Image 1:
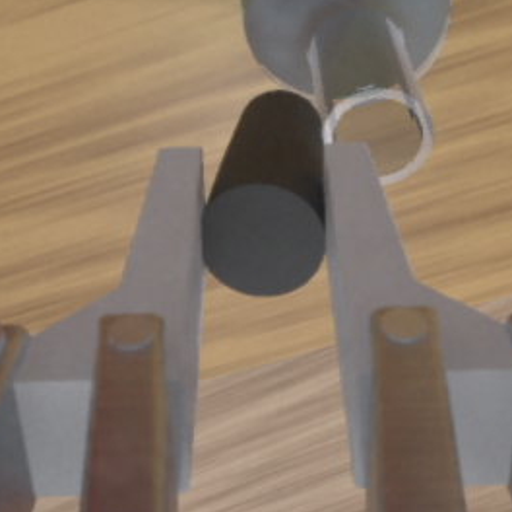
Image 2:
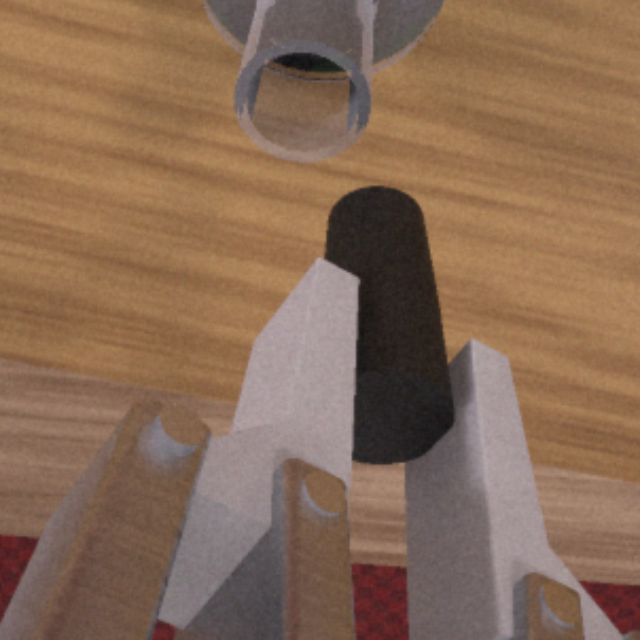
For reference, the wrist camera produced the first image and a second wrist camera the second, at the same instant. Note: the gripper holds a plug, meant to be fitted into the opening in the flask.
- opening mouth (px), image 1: (377, 138)
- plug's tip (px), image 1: (280, 128)
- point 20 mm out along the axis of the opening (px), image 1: (393, 201)
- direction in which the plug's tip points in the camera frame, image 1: [0.09, -0.35, 0.93]
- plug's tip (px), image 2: (376, 223)
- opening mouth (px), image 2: (302, 103)
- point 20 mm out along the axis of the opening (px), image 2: (292, 172)
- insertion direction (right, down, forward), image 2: [-0.01, -0.44, 0.90]
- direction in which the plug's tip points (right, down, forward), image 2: [-0.05, -0.56, 0.83]
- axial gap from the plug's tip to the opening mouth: 8.2 mm
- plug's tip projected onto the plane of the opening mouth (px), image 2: (376, 194)
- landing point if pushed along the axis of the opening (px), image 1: (279, 105)

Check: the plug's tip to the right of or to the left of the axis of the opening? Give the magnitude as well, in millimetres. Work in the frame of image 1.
left, 16.5 mm

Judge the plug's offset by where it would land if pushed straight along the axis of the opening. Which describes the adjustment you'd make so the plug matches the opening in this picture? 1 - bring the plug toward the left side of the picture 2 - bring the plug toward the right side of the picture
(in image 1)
2

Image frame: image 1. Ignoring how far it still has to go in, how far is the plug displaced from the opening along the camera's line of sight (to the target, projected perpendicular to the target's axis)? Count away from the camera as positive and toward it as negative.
-9.7 mm

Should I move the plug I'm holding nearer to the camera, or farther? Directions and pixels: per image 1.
I should move it farther.

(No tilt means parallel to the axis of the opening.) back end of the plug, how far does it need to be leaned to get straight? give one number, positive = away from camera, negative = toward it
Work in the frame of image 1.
+6°

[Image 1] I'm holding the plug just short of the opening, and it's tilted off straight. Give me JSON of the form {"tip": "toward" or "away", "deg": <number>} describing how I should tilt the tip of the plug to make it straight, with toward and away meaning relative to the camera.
{"tip": "toward", "deg": 6}

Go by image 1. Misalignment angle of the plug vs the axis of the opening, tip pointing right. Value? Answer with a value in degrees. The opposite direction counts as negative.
5

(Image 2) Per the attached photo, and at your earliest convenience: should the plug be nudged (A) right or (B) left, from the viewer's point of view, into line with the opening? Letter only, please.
B

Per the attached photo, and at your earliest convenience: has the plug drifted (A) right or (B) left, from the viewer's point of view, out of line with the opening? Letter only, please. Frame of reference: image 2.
A
